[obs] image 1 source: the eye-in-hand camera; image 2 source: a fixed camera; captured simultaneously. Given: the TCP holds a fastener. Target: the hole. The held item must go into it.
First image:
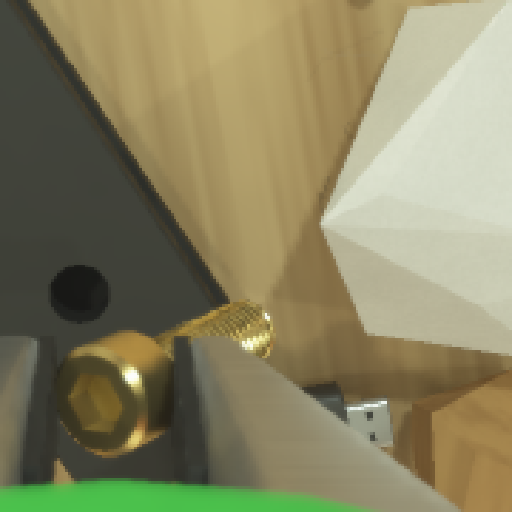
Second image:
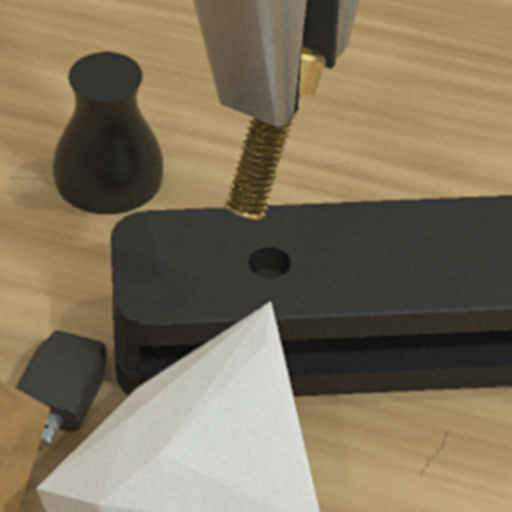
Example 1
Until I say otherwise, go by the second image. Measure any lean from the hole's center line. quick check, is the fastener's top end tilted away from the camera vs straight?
yes

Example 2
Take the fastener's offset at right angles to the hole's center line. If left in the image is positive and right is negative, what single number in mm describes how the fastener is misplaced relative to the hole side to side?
+5.3 mm

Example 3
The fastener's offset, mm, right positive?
-5.3 mm

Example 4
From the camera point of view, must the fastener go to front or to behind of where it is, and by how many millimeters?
To behind, 21.2 mm

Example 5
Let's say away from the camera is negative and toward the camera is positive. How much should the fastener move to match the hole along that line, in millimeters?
-21.2 mm

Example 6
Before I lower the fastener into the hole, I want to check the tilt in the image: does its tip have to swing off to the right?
Yes

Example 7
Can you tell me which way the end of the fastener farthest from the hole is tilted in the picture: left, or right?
Right
